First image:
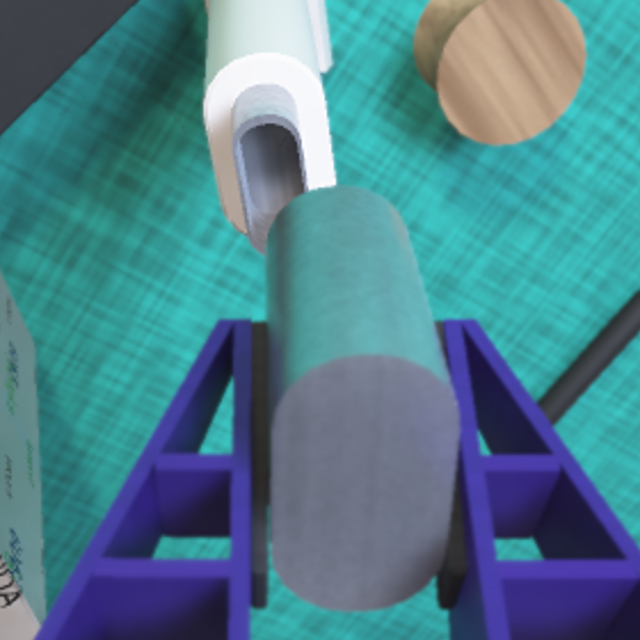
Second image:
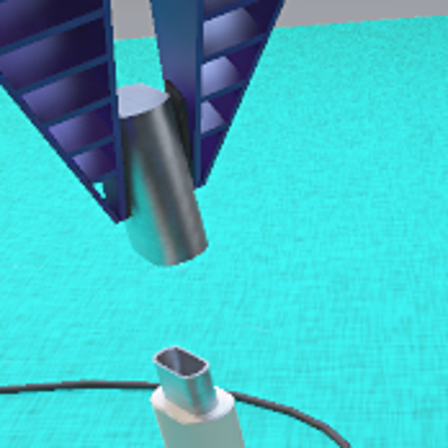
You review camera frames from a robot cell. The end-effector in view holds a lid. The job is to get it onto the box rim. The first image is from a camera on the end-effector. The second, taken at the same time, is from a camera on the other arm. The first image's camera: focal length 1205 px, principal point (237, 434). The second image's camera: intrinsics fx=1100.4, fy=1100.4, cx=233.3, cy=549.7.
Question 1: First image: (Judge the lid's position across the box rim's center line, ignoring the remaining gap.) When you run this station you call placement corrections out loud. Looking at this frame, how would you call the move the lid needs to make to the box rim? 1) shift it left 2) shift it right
1

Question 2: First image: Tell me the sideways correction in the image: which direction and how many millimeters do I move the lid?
Left, 5.6 mm

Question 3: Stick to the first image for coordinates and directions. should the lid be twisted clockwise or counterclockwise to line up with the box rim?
counterclockwise

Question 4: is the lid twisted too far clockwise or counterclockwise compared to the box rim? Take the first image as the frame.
clockwise

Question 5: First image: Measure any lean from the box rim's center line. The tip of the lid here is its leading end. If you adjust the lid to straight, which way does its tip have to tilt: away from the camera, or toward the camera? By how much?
Toward the camera, 2 degrees
